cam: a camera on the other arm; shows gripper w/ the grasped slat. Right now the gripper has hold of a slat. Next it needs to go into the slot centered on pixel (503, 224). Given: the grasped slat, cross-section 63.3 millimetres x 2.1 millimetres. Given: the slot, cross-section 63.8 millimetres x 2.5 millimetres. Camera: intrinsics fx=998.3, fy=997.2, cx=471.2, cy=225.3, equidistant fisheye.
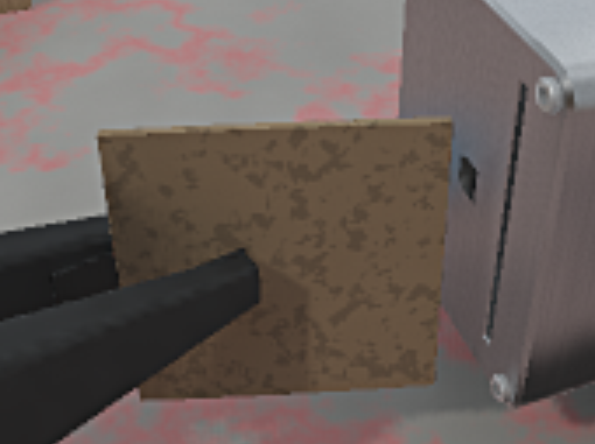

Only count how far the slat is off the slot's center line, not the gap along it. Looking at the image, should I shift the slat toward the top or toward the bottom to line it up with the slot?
Shift it toward the top of the image.
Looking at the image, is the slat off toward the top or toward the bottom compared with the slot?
It's off toward the bottom of the image.
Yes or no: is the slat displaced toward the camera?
No
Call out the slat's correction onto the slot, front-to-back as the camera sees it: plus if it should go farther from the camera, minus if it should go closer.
-4.6 mm
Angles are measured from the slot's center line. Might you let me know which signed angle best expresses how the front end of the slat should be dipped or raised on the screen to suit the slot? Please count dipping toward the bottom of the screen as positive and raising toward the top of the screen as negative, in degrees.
-11°
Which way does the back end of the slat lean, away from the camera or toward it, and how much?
Away from the camera, 11 degrees.
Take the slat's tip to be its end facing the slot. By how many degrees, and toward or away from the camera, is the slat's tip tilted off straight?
11 degrees, toward the camera.
